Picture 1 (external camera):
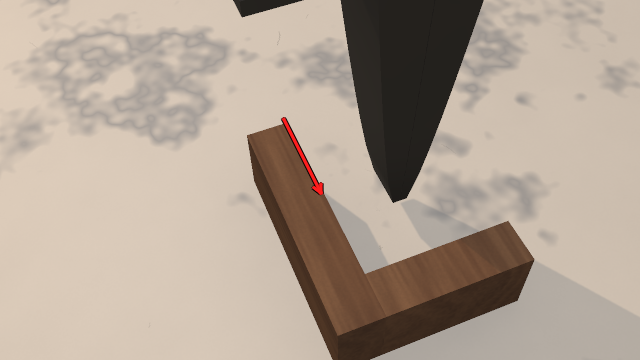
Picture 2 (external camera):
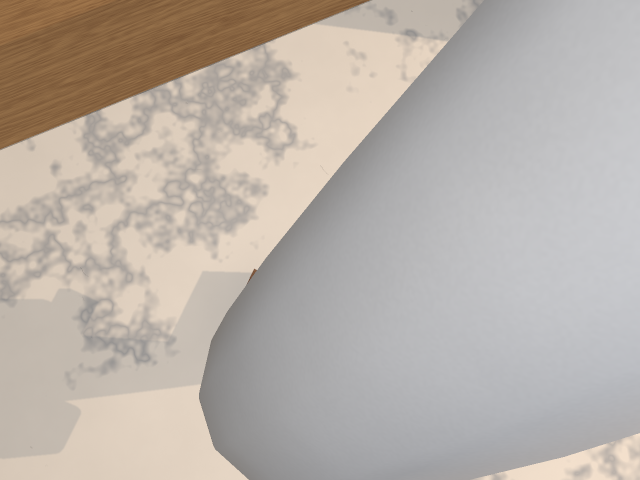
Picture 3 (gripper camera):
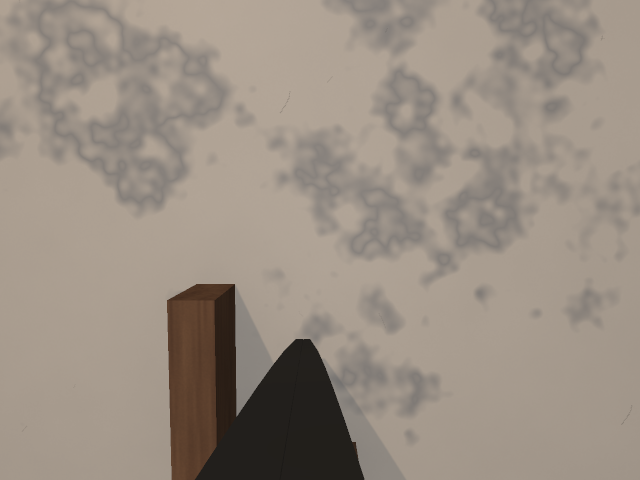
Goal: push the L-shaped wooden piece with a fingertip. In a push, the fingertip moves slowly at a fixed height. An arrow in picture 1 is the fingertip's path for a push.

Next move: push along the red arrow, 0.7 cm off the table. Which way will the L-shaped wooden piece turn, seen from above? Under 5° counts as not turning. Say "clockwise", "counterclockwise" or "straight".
straight

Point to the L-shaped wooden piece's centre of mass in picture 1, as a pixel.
(360, 257)
